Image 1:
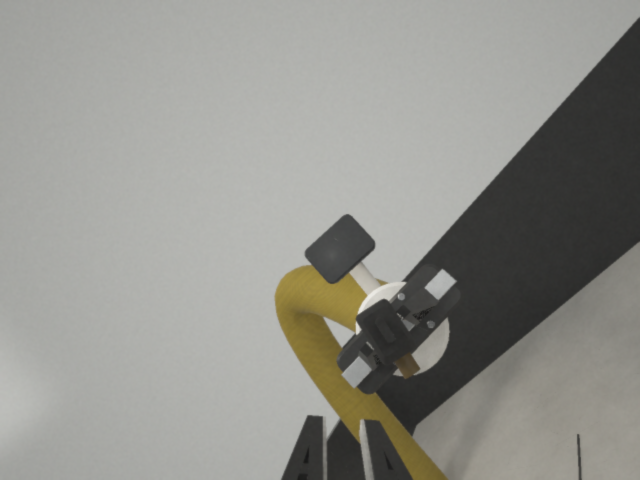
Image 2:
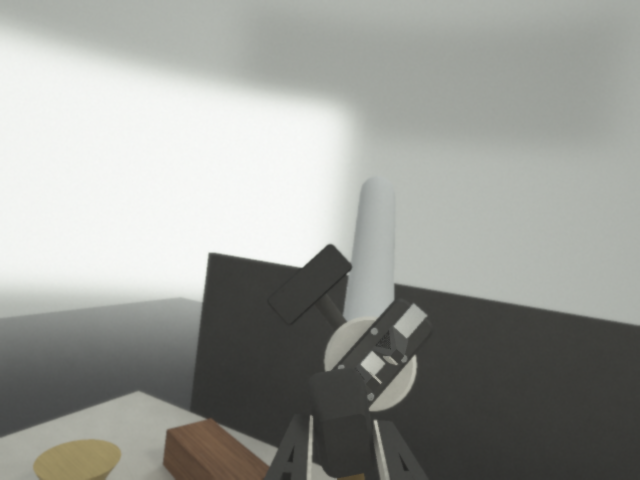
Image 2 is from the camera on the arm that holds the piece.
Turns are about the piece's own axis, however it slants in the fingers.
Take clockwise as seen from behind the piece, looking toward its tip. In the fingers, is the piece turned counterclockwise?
yes

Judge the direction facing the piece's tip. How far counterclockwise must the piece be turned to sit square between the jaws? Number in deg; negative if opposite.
13.1

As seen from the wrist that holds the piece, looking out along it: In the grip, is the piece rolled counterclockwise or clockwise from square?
counterclockwise

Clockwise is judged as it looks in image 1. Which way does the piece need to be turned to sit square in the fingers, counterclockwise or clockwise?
counterclockwise
